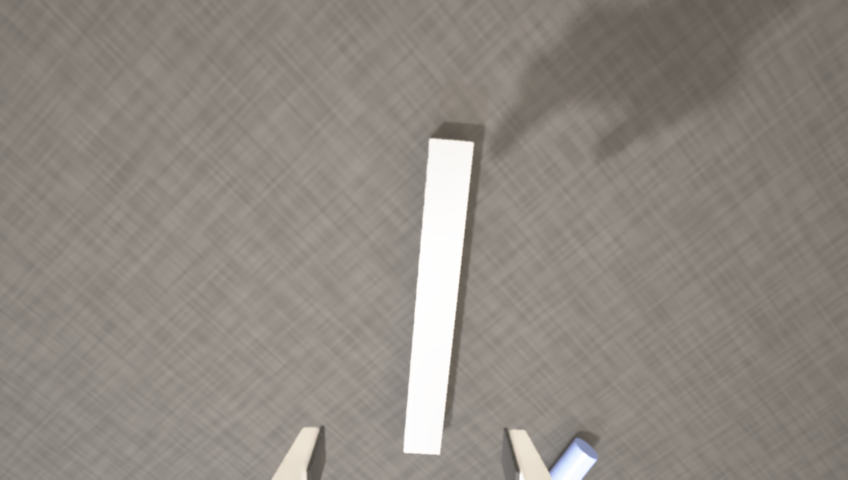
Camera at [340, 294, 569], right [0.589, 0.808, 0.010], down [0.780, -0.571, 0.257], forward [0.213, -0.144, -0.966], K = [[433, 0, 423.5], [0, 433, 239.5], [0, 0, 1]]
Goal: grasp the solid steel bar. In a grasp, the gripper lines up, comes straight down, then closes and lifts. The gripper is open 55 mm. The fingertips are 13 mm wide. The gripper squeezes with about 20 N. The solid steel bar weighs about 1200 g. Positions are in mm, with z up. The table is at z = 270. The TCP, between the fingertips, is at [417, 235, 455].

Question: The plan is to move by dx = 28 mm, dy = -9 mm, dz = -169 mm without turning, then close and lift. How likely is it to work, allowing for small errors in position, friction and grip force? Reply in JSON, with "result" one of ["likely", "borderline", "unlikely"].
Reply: {"result": "likely"}

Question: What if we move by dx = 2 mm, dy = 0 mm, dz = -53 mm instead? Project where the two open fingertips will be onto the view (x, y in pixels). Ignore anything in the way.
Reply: [354, 358] and [482, 360]

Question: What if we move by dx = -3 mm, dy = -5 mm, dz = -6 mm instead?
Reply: [311, 431] and [480, 433]

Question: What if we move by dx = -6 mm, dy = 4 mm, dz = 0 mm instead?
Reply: [322, 422] and [501, 424]

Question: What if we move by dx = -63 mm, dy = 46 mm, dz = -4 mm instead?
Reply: [313, 191] and [514, 195]

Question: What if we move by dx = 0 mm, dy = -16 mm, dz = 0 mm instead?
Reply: [287, 467] and [461, 469]

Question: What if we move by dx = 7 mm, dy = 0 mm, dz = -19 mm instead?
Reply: [349, 418] and [503, 420]
